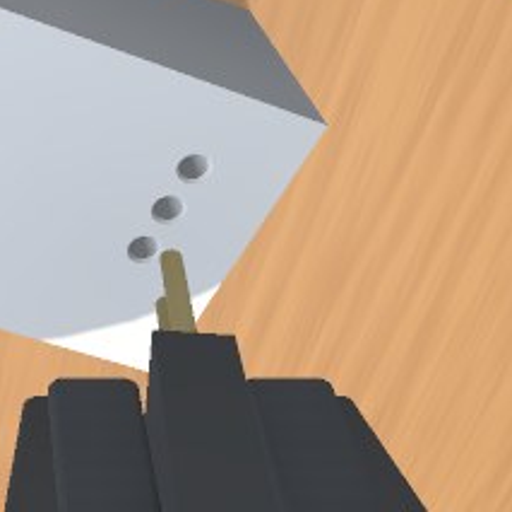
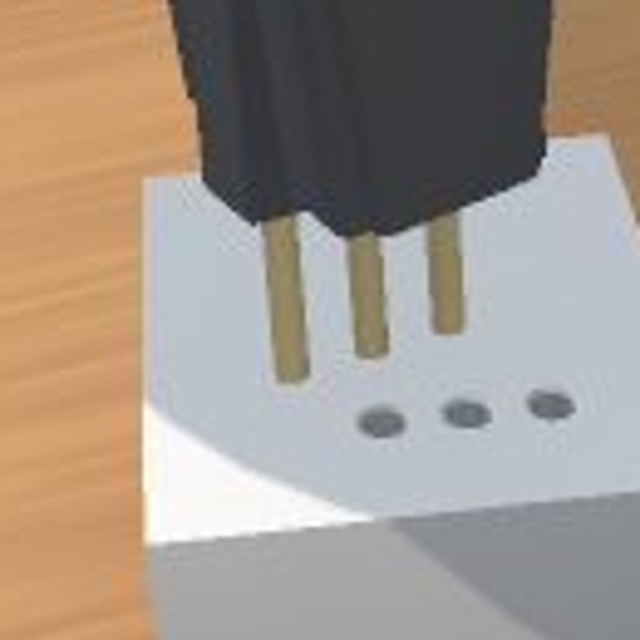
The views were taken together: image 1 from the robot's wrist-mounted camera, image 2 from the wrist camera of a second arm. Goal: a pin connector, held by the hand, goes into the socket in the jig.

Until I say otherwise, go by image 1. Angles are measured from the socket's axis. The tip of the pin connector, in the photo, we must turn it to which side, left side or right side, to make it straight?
left

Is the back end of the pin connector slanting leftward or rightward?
It slants leftward.

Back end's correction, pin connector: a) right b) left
a

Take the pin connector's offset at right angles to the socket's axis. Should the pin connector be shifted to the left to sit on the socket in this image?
No

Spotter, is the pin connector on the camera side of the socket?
No

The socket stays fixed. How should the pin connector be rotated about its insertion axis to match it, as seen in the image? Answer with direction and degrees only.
clockwise 22.7 degrees

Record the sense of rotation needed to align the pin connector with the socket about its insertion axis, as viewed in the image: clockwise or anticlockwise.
clockwise

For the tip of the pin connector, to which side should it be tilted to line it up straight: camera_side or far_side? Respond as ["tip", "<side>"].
["tip", "camera_side"]

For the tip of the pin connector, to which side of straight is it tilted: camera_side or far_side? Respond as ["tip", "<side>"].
["tip", "far_side"]

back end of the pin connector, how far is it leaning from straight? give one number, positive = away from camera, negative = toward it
-5.0°
